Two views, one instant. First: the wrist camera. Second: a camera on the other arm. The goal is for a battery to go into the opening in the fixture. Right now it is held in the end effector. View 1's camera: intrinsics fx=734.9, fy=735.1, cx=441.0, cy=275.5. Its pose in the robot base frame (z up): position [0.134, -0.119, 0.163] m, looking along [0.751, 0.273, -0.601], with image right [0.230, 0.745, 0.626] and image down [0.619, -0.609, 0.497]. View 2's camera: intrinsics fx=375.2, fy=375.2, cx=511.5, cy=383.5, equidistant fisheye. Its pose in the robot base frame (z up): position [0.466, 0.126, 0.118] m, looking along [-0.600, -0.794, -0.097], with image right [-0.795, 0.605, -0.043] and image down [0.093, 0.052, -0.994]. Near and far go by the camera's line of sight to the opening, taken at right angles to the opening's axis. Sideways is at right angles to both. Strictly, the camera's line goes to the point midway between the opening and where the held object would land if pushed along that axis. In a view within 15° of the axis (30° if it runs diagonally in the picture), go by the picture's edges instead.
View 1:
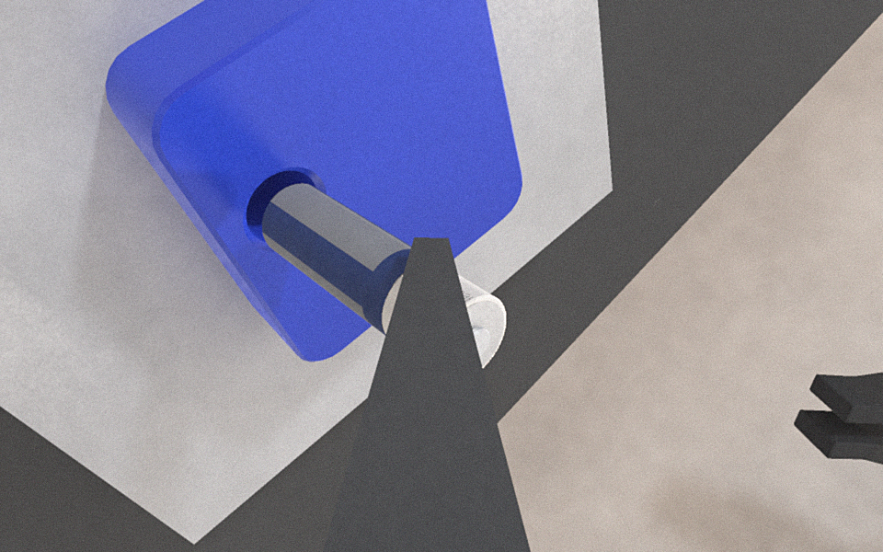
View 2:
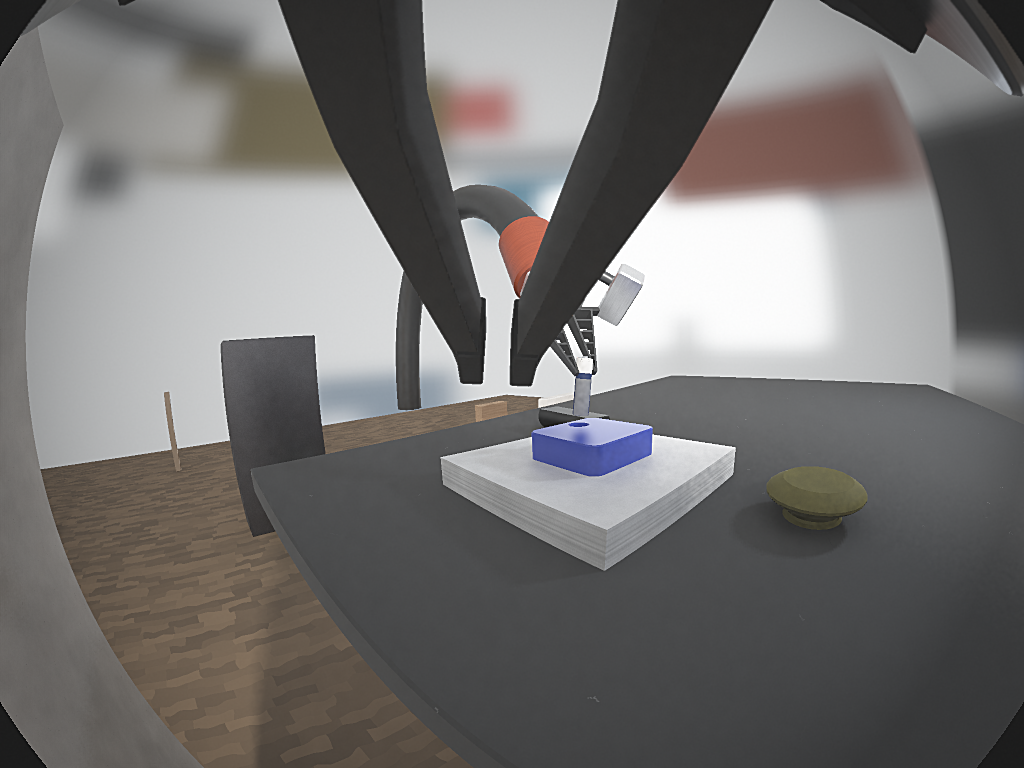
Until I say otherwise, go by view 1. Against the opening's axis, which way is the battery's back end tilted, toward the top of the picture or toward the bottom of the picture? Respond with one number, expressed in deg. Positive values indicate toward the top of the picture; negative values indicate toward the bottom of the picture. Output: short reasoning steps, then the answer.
Tip at (295, 218)
50 mm back along its center line: (472, 340)
If it were straight, that would be at (465, 370)
The difference has a component of 26.9 px toward the top of the picture
At about 6.8 px/mm, that's 26.9 / 6.8 = 4.0 mm
Its back end leans asin(4.0 / 50) = 5° that way, so its tip points toward the bottom of the picture
So: 5
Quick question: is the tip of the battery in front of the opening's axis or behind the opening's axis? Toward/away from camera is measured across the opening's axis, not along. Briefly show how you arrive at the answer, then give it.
View 1: tip at (295, 218), opening at (286, 210)
View 2: tip at (580, 414), opening at (578, 424)
Let g be the gap along the axis, d the offset away from view 1's camera, and s the offset downward in view 1
s ≈ 0.1 mm
In view 1 it looks 2.2 mm out along the axis: 0.65 g + 0.76 d = 2.2
In view 2 it looks 8.5 mm out along the axis: 0.98 g - 0.18 d + 0.1 s = 8.5
Solving: g = 7.9 mm, d = -3.9 mm
So: in front
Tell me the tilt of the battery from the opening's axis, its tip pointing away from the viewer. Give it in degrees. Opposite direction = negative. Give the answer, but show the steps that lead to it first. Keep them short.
If it were straight, the battery would be seen about 42° from end-on
It's seen about 38° from end-on
Its back end leans 42 - 38 = 4° toward the viewer, so its tip points away from the viewer
So: 4
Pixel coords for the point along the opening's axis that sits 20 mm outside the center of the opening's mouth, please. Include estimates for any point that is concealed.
(340, 258)
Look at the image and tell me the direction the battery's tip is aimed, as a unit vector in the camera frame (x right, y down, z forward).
[-0.65, -0.41, 0.64]
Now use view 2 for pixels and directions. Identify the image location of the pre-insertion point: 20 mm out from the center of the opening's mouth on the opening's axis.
(578, 402)
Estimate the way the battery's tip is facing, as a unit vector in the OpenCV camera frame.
[-0.06, 0.99, 0.09]
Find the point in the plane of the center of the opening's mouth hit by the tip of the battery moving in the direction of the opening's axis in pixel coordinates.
(580, 423)
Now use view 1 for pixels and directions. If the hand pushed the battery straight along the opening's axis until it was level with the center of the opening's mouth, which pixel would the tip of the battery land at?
(274, 200)
